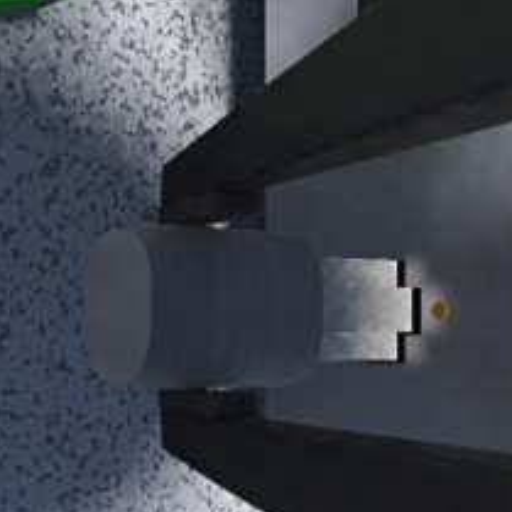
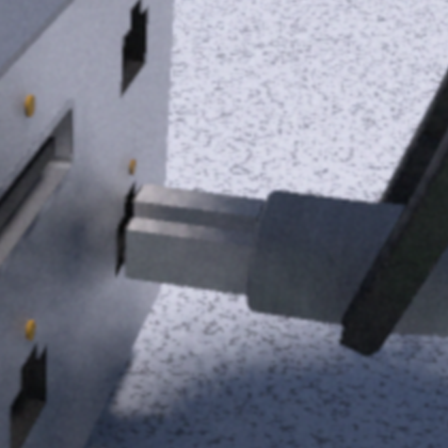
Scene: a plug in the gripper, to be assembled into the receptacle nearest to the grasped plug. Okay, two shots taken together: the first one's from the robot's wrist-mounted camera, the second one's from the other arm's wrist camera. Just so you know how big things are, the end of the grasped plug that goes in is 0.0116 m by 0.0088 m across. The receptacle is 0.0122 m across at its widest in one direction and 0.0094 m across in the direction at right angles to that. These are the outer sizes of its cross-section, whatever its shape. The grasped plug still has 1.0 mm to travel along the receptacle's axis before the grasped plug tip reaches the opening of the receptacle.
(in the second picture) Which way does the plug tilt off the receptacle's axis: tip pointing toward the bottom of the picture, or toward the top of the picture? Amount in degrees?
0°
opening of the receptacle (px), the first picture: (381, 312)
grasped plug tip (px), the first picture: (375, 310)
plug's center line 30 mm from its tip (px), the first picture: (182, 307)
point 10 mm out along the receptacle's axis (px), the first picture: (322, 311)
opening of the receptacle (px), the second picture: (128, 230)
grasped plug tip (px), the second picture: (136, 232)
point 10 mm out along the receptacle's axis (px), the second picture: (209, 242)
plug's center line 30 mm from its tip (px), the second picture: (387, 267)
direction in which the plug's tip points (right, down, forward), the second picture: [-0.95, -0.14, 0.29]
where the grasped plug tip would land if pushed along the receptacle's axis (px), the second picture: (128, 231)
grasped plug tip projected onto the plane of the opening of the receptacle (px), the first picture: (381, 310)
